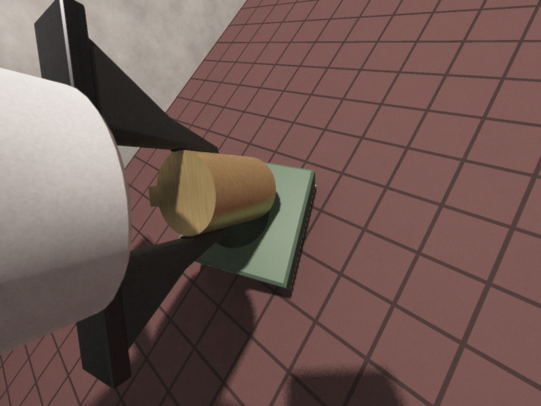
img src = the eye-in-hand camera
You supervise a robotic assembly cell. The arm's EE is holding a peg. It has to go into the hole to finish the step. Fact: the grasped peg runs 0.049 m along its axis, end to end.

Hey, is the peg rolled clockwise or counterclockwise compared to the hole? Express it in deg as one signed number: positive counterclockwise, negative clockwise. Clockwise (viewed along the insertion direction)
11.4
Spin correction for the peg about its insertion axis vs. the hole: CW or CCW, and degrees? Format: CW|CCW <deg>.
CW 11.4
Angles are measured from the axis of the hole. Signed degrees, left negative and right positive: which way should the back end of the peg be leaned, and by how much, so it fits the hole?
+21.3°
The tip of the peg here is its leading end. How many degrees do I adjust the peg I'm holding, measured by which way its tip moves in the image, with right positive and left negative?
-21.3°
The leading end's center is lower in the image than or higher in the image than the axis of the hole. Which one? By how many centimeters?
1.2 cm higher
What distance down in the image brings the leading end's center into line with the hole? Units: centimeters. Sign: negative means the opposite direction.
1.2
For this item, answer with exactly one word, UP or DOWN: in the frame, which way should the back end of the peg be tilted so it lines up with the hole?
UP
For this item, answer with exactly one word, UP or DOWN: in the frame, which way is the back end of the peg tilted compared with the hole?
DOWN
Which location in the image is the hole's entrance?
(236, 214)
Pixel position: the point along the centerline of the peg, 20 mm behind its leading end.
(227, 190)
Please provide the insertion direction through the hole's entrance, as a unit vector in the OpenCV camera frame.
[0.18, 0.36, 0.92]
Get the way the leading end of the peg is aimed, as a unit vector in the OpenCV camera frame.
[0.51, -0.10, 0.86]
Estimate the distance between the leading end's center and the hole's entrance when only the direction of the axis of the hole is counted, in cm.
1.2
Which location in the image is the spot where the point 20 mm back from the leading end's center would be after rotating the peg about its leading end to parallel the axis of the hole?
(239, 173)
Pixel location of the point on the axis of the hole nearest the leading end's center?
(230, 208)
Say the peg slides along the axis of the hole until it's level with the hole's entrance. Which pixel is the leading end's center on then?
(253, 195)
